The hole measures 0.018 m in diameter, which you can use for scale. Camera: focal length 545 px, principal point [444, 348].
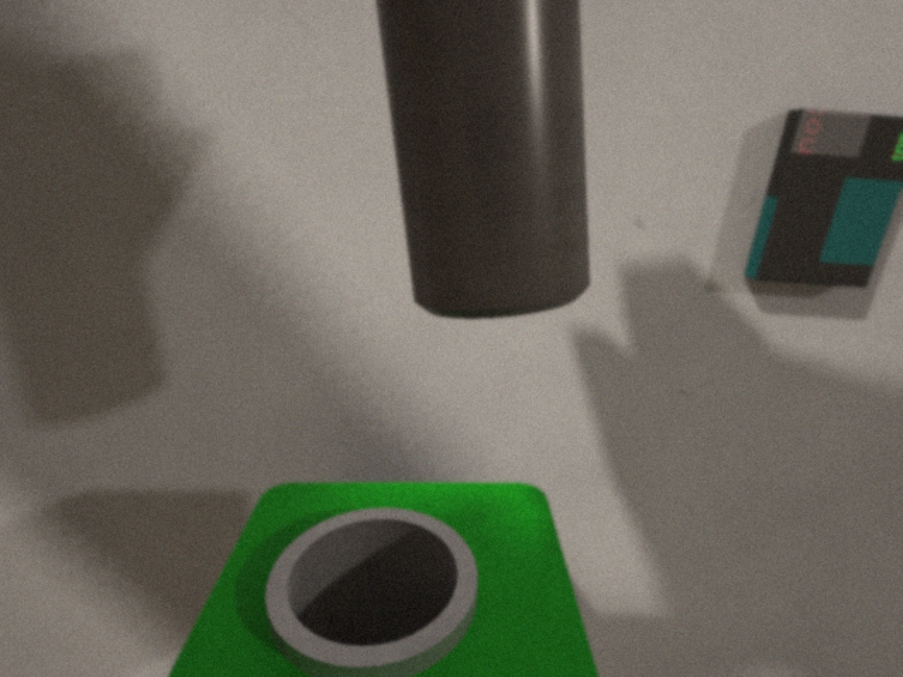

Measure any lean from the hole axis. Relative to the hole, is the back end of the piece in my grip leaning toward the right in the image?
No

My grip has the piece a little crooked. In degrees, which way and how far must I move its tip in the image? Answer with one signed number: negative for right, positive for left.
6°

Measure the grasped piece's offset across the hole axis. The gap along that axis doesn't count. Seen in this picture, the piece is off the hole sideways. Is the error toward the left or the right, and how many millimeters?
Toward the right, 13.1 mm

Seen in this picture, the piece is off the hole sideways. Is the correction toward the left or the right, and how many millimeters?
Toward the left, 13.1 mm

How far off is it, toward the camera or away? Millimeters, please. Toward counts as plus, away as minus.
-4.8 mm

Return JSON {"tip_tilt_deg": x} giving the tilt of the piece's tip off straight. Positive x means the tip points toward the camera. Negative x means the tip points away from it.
{"tip_tilt_deg": 5}

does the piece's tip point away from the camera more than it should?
no

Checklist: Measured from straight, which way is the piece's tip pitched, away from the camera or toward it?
The tip is pitched 5° toward the camera.
